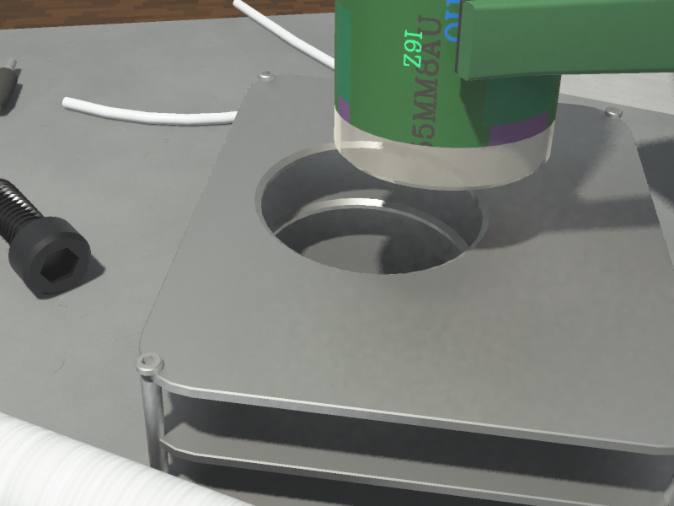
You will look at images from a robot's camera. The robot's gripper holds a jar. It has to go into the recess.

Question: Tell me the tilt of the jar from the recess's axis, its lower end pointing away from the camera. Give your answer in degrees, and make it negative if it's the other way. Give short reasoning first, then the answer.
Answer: If it were straight, the jar would be seen about 60° from end-on
It's seen about 67° from end-on
Its top leans 67 - 60 = 7° away from the camera, so its lower end points toward the camera
Answer: -7
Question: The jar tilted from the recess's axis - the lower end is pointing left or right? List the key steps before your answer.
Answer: Lower end at x=441, y=146
30 mm back along its center line: x=448, y=49
If it were straight, that would be at x=454, y=54
The difference has a component of 6.8 px left
At about 3.52 px/mm, that's 6.8 / 3.52 = 1.9 mm
Its top leans asin(1.9 / 30) = 4° that way, so its lower end points right
Answer: Right
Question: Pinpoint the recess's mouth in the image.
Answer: x=372, y=200
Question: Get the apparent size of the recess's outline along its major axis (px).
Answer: 223 px
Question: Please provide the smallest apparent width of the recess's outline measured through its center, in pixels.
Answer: 124 px
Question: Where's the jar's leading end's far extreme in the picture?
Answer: x=443, y=110
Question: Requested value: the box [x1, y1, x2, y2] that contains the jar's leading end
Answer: [341, 110, 542, 190]
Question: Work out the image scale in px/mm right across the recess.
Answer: 3.1
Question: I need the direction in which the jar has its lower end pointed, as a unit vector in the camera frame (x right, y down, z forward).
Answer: [-0.01, 0.87, 0.50]
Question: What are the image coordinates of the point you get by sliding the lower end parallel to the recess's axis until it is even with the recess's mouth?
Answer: x=432, y=206
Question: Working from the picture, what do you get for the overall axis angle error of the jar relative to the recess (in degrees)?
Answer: 8°
